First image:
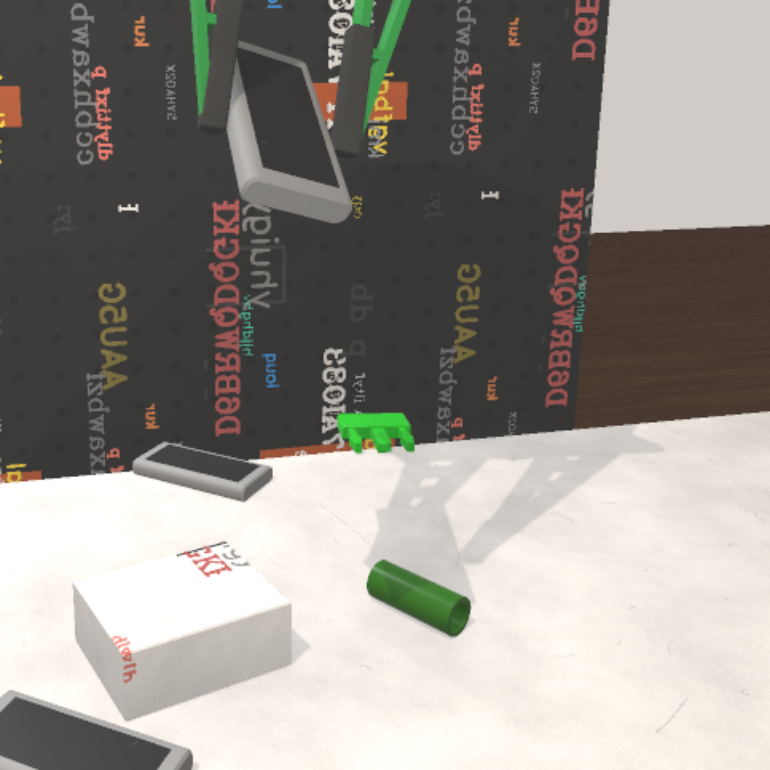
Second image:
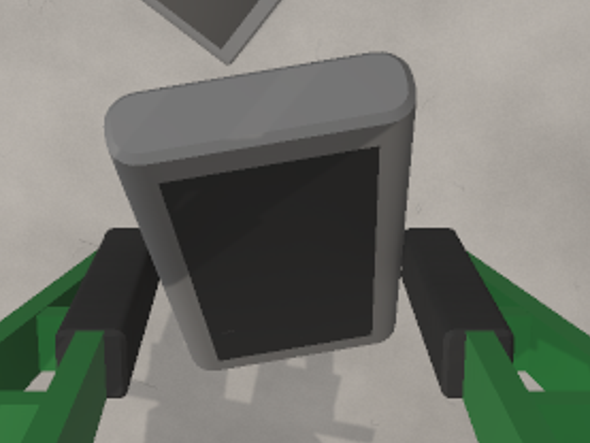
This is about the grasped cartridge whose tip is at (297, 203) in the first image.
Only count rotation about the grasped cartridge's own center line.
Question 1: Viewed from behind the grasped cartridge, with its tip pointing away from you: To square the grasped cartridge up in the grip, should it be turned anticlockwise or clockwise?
clockwise
